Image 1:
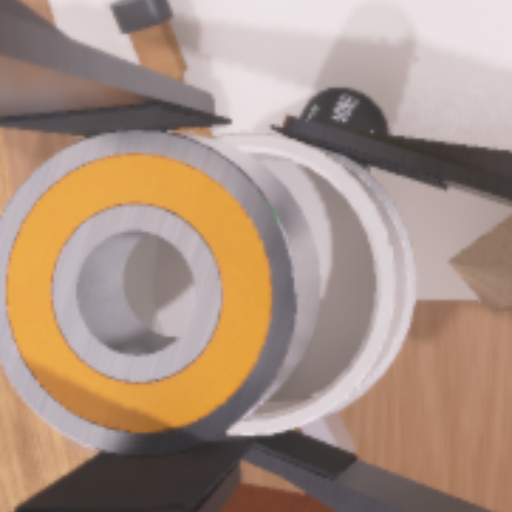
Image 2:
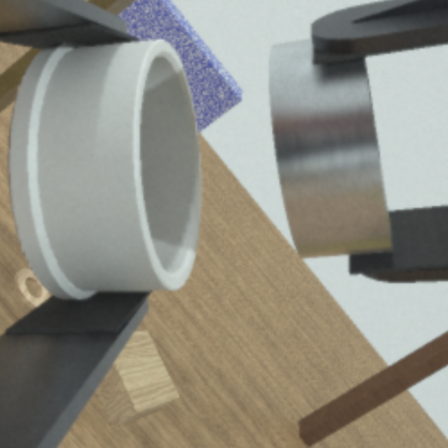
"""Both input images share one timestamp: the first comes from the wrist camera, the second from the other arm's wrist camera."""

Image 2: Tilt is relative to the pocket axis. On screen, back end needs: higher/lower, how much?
Lower, 4°

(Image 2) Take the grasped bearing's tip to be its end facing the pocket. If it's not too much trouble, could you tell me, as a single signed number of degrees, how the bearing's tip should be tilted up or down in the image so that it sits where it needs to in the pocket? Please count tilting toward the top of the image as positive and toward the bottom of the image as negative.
+4°

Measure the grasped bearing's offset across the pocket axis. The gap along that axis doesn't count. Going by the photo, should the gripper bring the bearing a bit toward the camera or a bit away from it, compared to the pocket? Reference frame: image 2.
A bit toward the camera, 4.7 mm.

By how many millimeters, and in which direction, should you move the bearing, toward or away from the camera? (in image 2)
4.7 mm toward the camera

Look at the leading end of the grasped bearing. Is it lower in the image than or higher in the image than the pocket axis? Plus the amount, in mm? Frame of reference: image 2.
Higher, 1.3 mm

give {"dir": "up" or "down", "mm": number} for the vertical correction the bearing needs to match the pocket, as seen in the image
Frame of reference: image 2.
{"dir": "down", "mm": 1.3}

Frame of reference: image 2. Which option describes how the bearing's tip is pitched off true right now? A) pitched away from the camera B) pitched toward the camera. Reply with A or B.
A

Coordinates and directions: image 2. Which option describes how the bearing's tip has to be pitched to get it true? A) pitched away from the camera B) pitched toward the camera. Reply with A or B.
B
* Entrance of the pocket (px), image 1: (244, 282)
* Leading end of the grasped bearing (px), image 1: (175, 281)
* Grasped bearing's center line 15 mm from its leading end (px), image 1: (143, 290)
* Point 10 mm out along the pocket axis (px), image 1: (230, 283)
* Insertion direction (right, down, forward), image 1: [0.19, 0.07, 0.98]
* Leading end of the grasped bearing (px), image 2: (289, 149)
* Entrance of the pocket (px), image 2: (174, 162)
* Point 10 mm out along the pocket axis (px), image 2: (218, 160)
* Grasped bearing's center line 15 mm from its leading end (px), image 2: (360, 141)
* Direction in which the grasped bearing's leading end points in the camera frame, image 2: [-0.96, 0.14, 0.26]
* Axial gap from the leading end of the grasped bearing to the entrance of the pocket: 24.9 mm
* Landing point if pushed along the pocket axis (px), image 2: (179, 156)
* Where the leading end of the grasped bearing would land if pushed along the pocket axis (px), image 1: (218, 278)

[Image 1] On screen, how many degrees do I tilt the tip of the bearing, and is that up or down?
4°, down

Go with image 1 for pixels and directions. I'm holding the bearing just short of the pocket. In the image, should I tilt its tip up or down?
Down
